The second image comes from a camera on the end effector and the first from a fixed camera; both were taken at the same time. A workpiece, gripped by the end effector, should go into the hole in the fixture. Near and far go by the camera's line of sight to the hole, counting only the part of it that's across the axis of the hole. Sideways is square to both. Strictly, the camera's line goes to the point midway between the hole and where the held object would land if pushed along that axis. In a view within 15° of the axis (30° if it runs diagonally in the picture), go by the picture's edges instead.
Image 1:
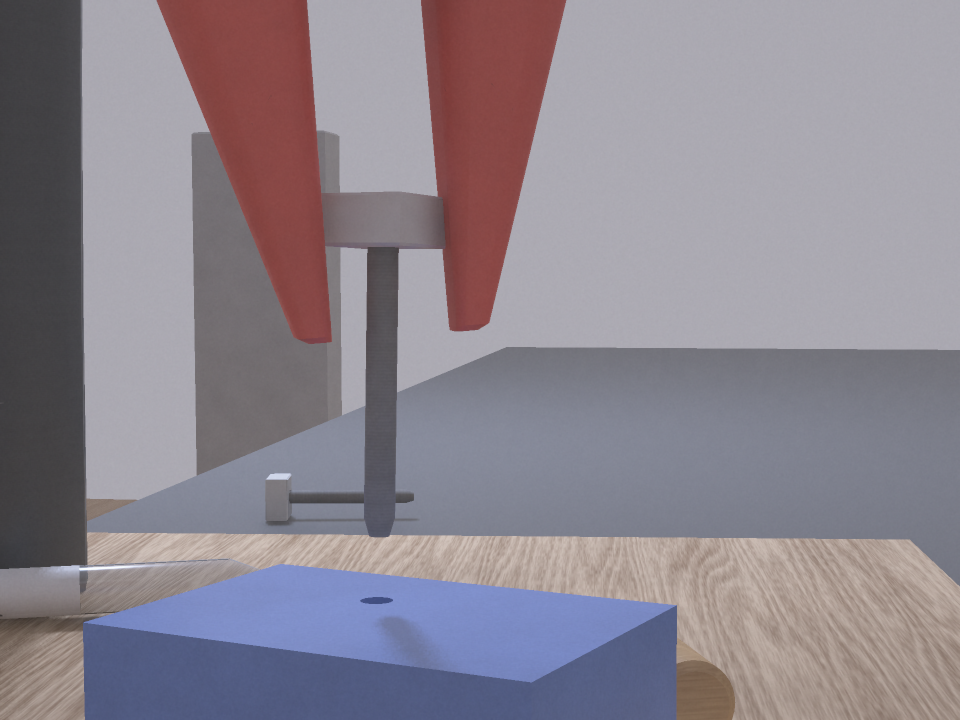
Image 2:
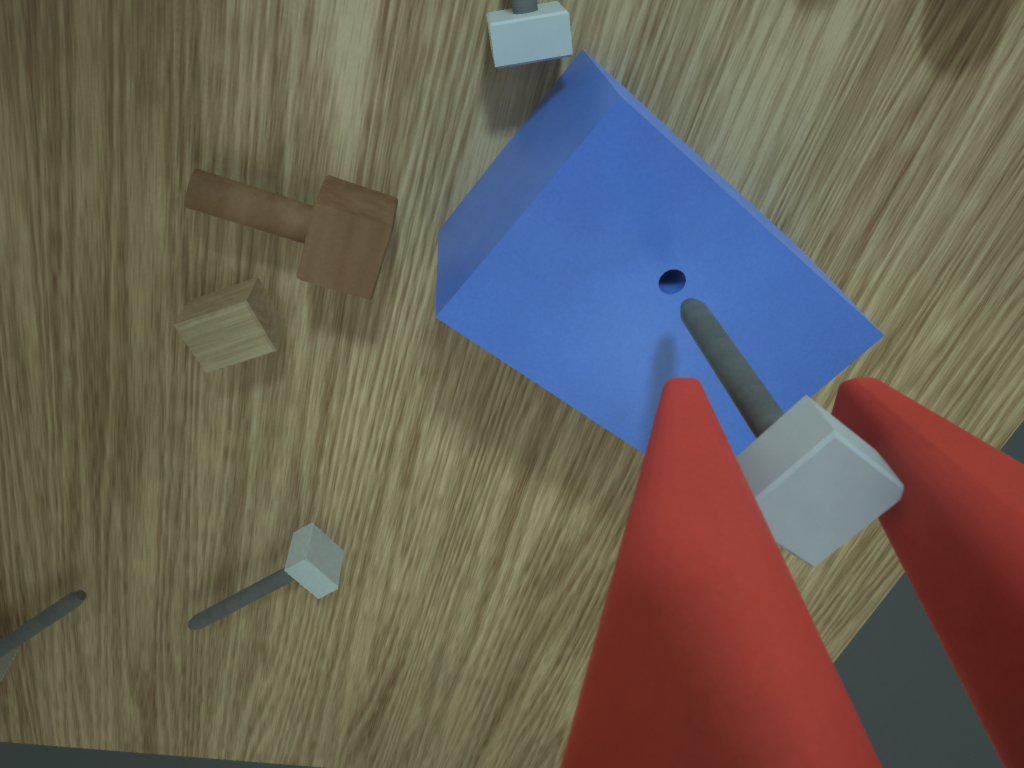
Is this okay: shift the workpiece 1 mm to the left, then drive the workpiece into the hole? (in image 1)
Yes. It's already straight, so go ahead.
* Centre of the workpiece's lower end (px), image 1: (379, 536)
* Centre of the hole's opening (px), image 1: (376, 600)
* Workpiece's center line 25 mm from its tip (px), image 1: (381, 392)
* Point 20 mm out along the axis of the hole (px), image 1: (375, 486)
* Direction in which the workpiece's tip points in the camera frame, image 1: [-0.02, 1.00, 0.03]
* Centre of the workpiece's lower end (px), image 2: (689, 306)
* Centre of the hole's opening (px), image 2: (672, 282)
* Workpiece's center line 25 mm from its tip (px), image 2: (733, 371)
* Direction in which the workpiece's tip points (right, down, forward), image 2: [-0.09, -0.52, 0.85]
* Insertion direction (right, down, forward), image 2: [-0.07, -0.55, 0.83]
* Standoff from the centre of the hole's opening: 11 mm
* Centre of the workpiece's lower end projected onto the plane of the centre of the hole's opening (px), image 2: (675, 280)
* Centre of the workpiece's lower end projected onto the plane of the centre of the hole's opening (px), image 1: (379, 600)
